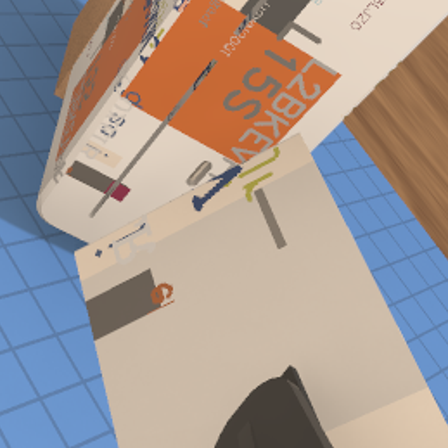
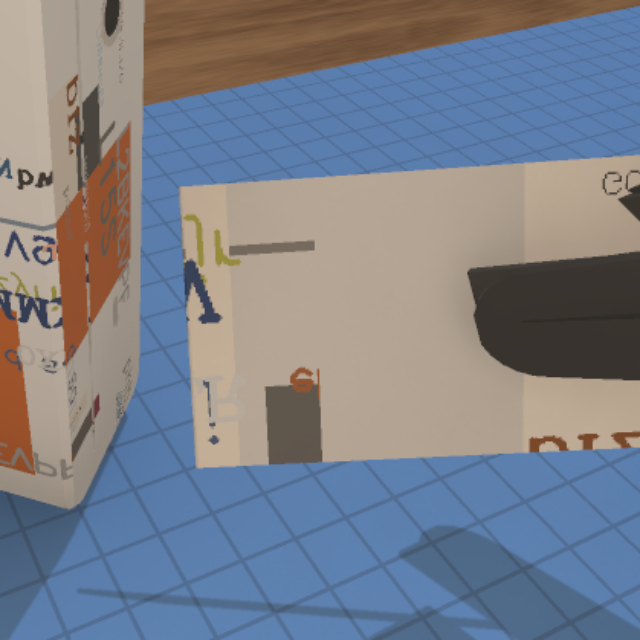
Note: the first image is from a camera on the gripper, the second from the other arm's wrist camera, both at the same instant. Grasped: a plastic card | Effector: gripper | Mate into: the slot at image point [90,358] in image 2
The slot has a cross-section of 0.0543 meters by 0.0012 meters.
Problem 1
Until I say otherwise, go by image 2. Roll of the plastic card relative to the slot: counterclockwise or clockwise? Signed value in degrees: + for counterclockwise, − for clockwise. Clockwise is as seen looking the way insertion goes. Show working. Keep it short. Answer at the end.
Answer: Across its tip, its midline runs from (179, 194) to (195, 460)
Matched to the slot, that would run from (178, 217) to (194, 423)
So it's rolled about 31° clockwise
Answer: -31

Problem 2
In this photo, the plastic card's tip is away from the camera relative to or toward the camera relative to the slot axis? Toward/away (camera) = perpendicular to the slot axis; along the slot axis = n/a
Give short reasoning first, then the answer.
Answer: Image 2: tip at (187, 331), slot at (90, 358)
Image 1: tip at (183, 194), slot at (146, 145)
Let g be the gap along the axis, d the offset away from image 2's camera, and s the offset downward in image 2
s ≈ -9.2 mm
In image 2 it looks 16.6 mm out along the axis: 0.96 g + 0.28 d + 0.01 s = 16.6
In image 1 it looks 9.0 mm out along the axis: 0.63 g + 0.73 d + 0.28 s = 9.0
Solving: g = 17.1 mm, d = 1.1 mm
Answer: Away

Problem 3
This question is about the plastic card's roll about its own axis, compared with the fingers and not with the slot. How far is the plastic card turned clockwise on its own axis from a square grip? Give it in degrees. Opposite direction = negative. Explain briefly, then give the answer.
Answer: Across its tip, its midline runs from (179, 194) to (195, 460)
Square in the fingers, that would run from (178, 213) to (194, 427)
So it's rolled about 29° clockwise
Answer: 29

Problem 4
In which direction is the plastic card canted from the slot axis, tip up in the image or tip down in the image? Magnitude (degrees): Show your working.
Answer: Tip at (187, 331)
50 mm back along its center line: (456, 315)
If it were straight, that would be at (459, 393)
The difference has a component of 78.2 px up in the image
At about 5.52 px/mm, that's 78.2 / 5.52 = 14.2 mm
Its back end leans asin(14.2 / 50) = 16° that way, so its tip points down in the image
Answer: 16 deg down

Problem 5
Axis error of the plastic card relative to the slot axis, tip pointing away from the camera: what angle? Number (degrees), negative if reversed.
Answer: -8

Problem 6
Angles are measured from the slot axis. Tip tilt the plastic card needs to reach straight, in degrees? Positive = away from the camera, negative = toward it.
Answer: +8°
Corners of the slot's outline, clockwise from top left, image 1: (209, 62), (214, 65), (94, 215), (89, 213)
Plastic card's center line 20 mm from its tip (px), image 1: (208, 265)
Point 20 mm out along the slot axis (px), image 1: (138, 205)
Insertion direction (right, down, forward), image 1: [0.10, -0.72, 0.68]
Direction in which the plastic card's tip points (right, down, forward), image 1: [-0.21, -0.75, 0.62]
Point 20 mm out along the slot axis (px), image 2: (190, 382)
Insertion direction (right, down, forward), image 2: [-0.95, -0.22, 0.22]
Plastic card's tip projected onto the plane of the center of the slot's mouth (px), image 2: (103, 311)
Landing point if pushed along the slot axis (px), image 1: (188, 144)

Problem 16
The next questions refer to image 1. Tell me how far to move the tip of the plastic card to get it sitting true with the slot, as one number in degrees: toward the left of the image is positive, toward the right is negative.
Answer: -18°

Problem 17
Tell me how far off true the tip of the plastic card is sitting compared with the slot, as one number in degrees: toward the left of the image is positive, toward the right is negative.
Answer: 18°

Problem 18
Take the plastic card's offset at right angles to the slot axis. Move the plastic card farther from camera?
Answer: Yes

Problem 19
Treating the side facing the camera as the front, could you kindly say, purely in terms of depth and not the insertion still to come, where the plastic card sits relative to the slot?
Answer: In front of it
